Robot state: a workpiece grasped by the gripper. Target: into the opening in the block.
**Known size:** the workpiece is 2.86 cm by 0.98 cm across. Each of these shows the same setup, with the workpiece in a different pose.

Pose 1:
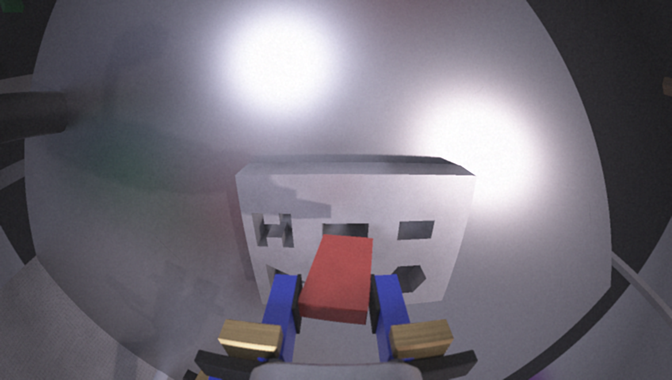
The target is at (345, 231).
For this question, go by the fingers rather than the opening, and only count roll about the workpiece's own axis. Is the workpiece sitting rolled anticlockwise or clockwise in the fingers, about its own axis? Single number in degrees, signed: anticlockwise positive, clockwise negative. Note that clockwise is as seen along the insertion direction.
0.0

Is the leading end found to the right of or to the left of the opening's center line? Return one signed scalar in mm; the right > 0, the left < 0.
1.2
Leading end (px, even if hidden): (348, 242)
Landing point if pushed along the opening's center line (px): (346, 219)
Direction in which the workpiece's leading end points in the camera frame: [0.16, -0.38, 0.91]
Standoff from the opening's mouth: 28.3 mm

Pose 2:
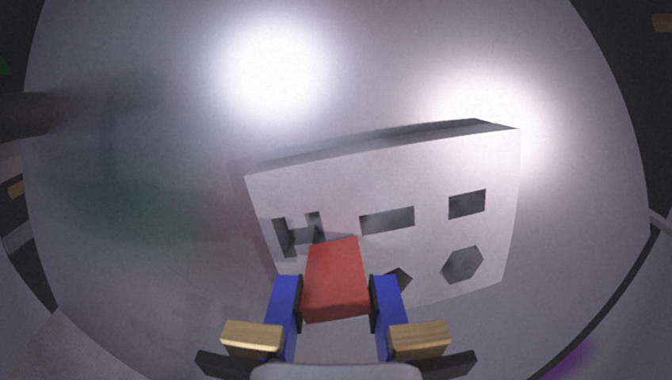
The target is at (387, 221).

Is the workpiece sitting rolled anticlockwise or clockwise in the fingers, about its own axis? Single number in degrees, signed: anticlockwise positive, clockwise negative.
13.3

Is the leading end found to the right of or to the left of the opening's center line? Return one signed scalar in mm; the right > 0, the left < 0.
-33.1

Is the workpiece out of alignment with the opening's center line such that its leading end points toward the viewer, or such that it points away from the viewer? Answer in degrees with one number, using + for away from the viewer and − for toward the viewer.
3.8
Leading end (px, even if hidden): (334, 247)
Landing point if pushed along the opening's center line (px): (334, 245)
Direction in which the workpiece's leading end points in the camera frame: [-0.01, -0.30, 0.96]
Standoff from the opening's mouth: 2.2 mm

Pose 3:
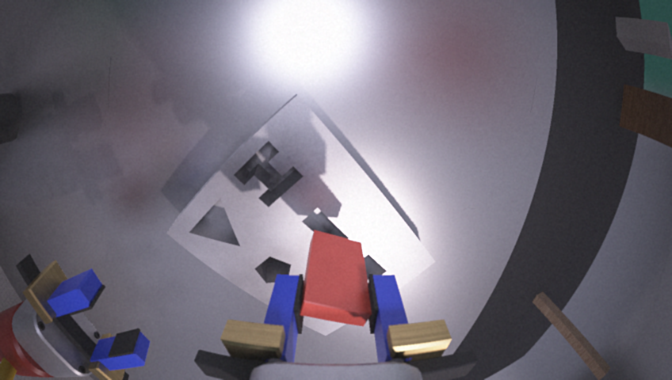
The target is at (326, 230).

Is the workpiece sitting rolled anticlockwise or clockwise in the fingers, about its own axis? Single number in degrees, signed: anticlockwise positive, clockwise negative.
-17.2

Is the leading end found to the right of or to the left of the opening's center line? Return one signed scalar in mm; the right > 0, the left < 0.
3.4

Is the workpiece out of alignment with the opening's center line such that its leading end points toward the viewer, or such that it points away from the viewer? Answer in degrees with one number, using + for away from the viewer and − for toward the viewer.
3.8
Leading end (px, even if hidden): (335, 242)
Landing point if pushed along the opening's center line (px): (330, 226)
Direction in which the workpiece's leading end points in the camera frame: [0.00, -0.38, 0.92]
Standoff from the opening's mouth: 17.5 mm

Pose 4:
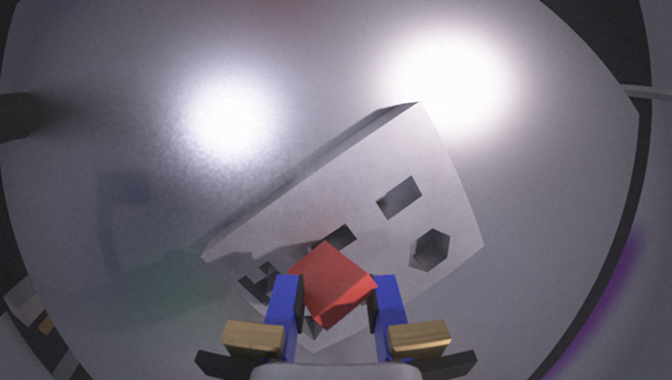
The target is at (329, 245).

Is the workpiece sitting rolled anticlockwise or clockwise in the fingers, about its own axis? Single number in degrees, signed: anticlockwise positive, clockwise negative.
35.3

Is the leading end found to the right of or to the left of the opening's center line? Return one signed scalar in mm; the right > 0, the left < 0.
-12.5

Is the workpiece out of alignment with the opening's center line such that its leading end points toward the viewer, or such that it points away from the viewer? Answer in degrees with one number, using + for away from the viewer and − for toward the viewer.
10.4
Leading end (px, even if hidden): (310, 260)
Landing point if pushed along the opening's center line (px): (310, 254)
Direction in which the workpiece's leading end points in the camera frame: [-0.36, -0.07, 0.93]
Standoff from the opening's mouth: 7.1 mm

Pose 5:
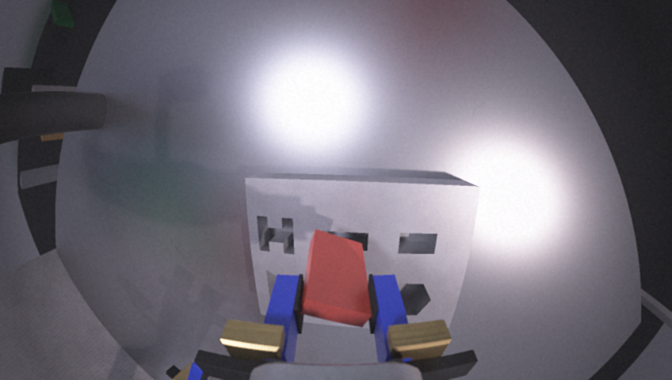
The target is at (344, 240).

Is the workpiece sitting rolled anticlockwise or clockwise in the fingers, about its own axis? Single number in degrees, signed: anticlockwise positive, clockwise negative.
-20.8

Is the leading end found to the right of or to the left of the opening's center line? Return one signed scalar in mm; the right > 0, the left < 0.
-5.1

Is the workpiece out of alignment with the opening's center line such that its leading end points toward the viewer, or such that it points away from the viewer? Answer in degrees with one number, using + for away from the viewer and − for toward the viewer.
-8.8
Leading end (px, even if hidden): (336, 242)
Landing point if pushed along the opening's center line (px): (341, 226)
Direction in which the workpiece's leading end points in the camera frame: [0.00, -0.38, 0.92]
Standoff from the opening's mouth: 27.8 mm

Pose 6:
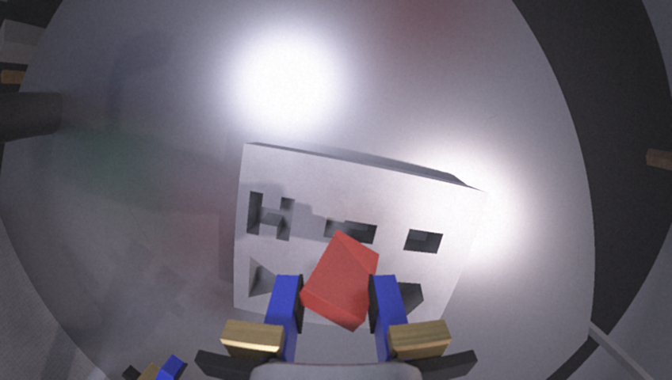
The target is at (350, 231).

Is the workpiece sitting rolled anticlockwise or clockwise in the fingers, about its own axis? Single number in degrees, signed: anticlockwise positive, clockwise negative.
-27.9

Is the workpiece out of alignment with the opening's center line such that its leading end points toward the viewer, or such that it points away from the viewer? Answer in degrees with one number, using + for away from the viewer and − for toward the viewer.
-0.8
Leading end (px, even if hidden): (354, 247)
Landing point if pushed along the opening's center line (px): (352, 238)
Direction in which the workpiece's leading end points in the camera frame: [0.25, -0.30, 0.92]
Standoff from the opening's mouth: 13.8 mm

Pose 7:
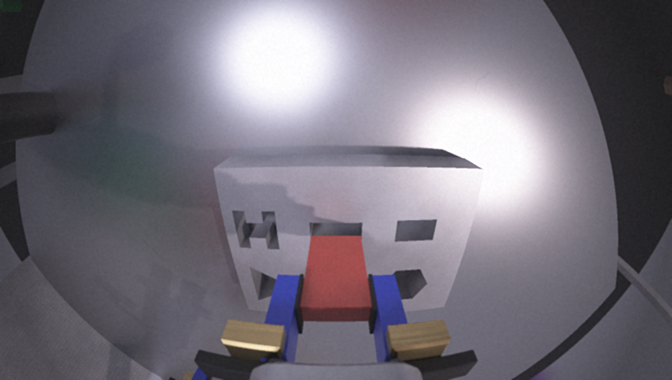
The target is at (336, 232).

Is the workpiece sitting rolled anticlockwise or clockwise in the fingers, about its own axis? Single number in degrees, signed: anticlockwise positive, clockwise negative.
0.0

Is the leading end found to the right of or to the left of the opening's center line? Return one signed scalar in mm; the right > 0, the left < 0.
0.0

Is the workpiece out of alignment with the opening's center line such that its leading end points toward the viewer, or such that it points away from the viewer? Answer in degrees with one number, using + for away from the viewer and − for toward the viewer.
0.0
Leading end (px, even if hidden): (336, 242)
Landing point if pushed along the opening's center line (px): (336, 232)
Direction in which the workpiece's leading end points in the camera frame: [0.00, -0.38, 0.92]
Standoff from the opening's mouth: 11.3 mm

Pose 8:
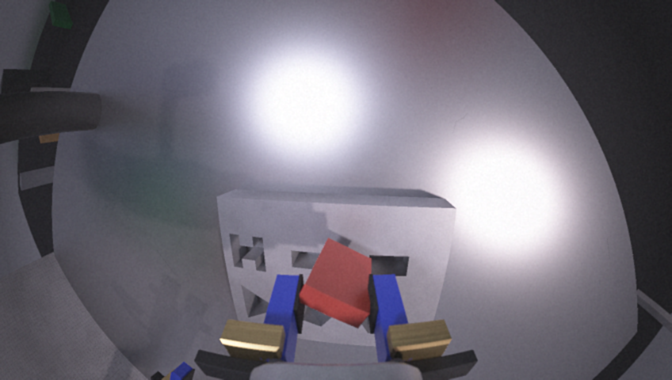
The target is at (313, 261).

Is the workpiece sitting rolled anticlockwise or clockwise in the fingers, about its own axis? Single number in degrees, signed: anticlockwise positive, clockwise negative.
-25.6

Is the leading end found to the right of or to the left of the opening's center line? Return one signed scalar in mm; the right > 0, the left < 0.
18.2

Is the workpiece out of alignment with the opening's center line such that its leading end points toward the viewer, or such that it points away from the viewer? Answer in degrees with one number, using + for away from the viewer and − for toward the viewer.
2.0
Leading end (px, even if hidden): (346, 254)
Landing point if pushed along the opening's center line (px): (348, 243)
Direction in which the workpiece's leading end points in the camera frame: [0.14, -0.17, 0.98]
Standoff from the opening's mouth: 16.9 mm
